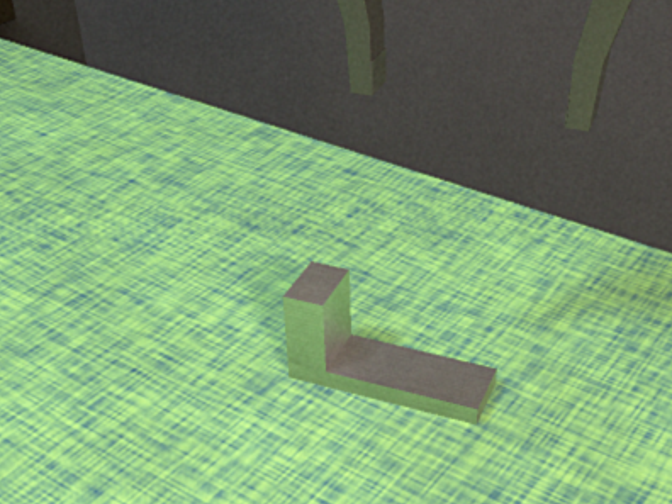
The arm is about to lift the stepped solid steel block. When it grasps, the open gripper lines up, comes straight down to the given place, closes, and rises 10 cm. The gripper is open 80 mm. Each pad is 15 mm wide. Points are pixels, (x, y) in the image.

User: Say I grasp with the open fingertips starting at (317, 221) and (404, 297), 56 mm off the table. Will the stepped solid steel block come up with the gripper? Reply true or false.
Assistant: false
